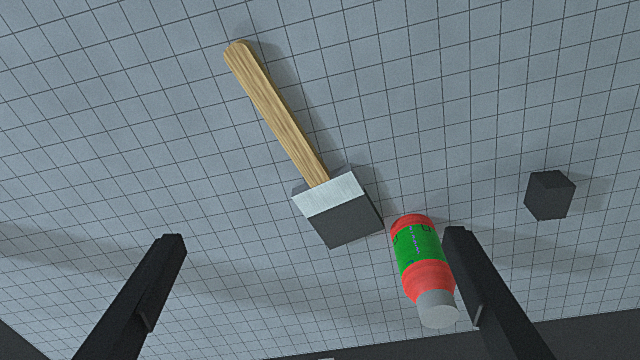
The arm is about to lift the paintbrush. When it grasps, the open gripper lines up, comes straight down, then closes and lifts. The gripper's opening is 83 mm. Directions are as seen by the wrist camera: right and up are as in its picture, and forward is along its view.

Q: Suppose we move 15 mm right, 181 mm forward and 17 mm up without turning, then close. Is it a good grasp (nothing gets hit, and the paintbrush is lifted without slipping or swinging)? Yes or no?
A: Yes

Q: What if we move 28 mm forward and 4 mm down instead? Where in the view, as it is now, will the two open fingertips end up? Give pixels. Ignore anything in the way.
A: (211, 240) and (417, 235)

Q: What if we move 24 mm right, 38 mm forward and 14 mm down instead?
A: (275, 259) and (468, 254)

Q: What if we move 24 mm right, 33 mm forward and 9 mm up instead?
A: (272, 207) and (471, 202)
